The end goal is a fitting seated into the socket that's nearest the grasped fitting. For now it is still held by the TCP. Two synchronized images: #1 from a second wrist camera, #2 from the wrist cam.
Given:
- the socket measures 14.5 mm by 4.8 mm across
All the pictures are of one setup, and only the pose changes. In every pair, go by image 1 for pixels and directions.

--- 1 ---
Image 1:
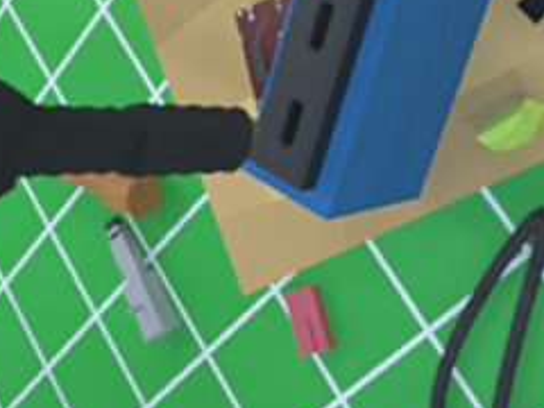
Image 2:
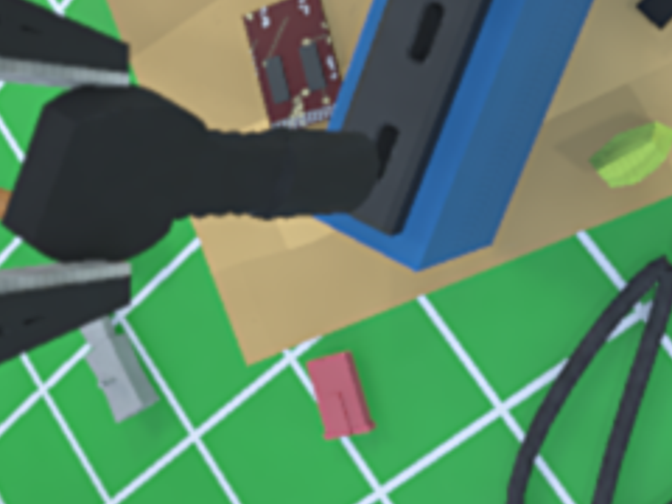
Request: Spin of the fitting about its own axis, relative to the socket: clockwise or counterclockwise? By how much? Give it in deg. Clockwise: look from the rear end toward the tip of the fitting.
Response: clockwise, 3°
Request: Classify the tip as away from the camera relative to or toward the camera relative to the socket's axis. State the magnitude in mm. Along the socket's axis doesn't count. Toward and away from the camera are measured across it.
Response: toward, 7.7 mm
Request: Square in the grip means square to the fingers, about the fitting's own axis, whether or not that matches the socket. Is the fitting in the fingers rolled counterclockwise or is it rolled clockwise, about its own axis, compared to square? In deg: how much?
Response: clockwise, 27°
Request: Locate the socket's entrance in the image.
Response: (290, 123)

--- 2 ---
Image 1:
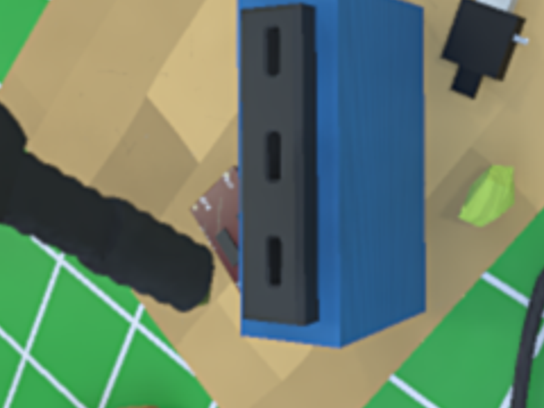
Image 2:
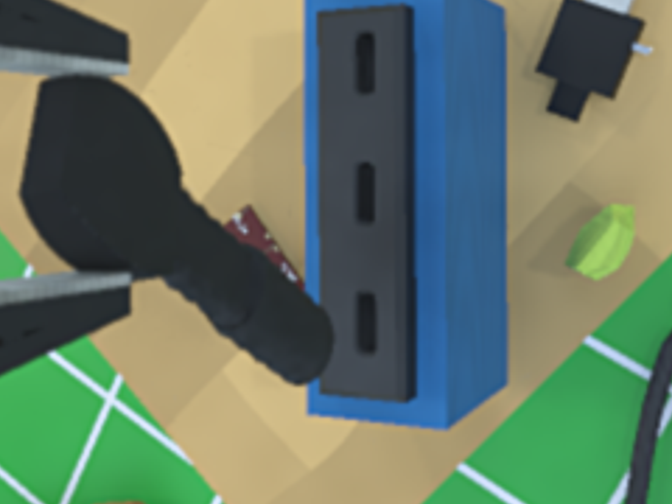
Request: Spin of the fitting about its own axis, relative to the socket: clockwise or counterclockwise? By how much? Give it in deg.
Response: counterclockwise, 10°
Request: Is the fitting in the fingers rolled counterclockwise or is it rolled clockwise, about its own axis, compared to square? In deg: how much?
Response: counterclockwise, 10°
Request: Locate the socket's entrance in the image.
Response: (274, 261)

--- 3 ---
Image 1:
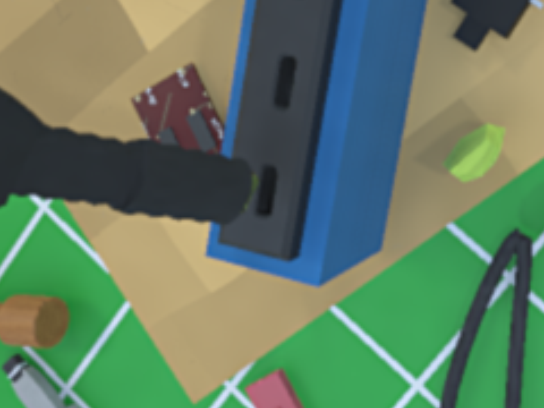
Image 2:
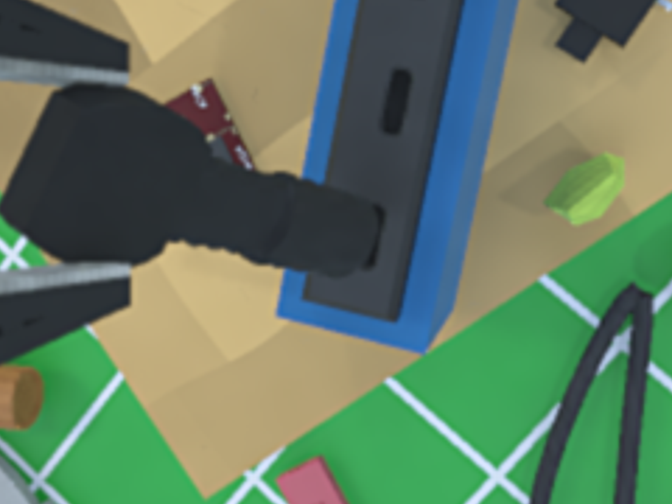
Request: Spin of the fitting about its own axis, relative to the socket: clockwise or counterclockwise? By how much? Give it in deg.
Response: clockwise, 15°
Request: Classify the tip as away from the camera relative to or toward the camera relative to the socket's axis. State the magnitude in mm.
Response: toward, 0.2 mm
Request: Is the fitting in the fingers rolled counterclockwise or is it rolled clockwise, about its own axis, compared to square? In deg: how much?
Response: clockwise, 26°
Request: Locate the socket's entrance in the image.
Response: (266, 191)

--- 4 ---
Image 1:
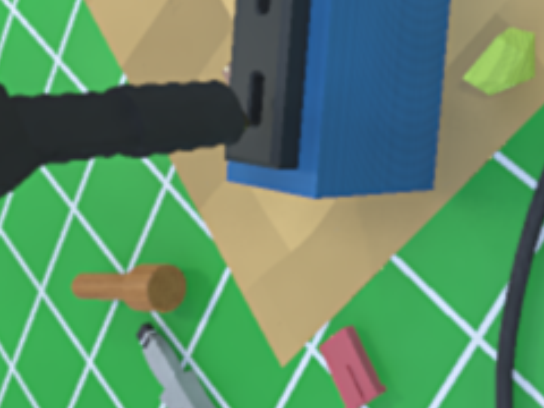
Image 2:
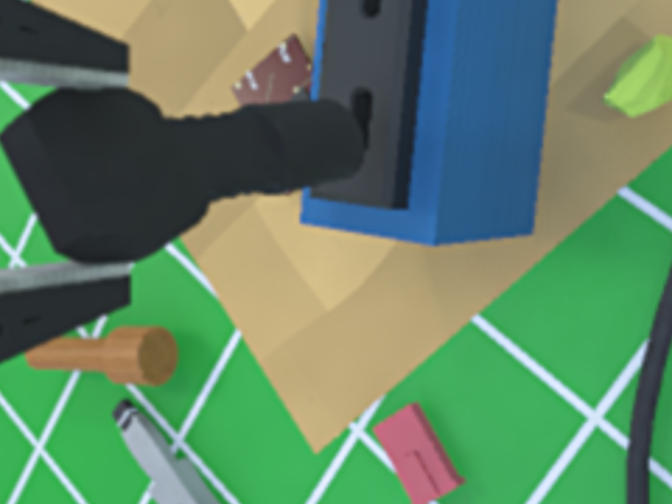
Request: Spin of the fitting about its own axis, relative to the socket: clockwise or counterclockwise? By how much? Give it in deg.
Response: counterclockwise, 36°
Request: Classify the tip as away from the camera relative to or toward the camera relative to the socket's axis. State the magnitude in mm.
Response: toward, 0.5 mm
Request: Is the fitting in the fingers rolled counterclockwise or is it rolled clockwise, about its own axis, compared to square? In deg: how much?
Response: counterclockwise, 30°
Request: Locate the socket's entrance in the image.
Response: (255, 99)

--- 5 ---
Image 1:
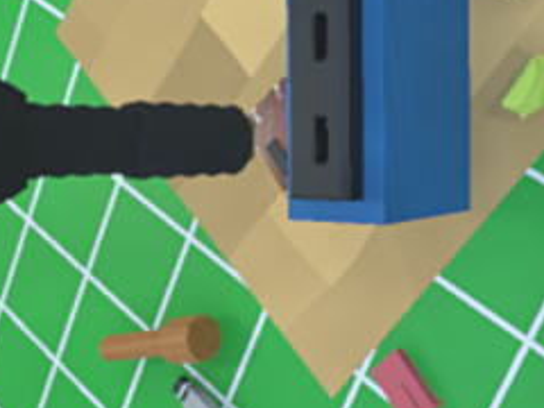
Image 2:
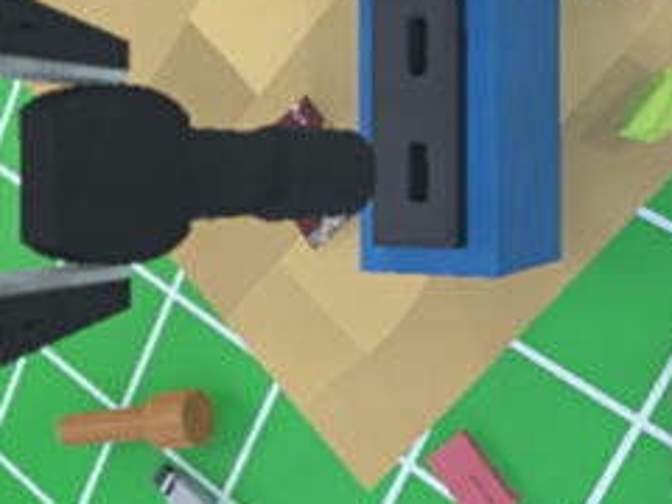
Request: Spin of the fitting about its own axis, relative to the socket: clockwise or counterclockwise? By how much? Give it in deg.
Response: 0°
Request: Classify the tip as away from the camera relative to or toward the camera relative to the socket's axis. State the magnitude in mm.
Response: 0.0 mm
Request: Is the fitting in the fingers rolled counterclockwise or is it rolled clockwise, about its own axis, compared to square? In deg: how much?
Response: 0°
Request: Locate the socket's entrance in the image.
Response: (320, 139)
